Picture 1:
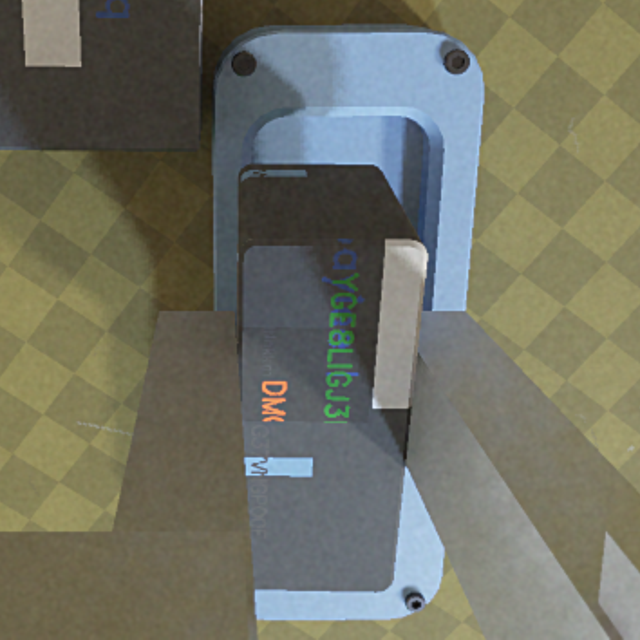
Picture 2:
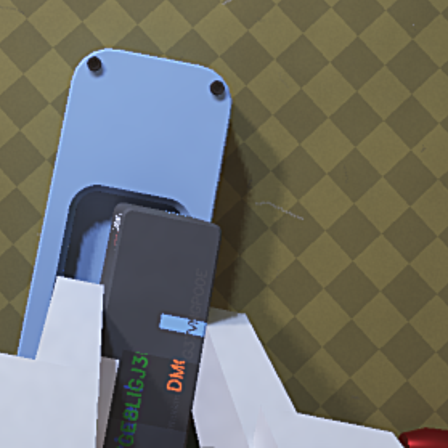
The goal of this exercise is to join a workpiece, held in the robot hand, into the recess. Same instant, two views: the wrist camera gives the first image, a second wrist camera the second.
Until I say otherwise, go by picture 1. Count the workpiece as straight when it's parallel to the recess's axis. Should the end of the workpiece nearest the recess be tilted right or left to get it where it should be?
left

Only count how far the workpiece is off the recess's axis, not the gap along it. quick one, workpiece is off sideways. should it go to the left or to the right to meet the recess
to the right

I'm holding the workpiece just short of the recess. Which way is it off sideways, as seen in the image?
Left.

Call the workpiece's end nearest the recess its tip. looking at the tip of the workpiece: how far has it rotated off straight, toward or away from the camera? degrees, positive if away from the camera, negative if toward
-4°

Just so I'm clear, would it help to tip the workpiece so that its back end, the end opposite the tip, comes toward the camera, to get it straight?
Yes

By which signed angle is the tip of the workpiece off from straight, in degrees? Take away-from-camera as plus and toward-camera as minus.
-4°
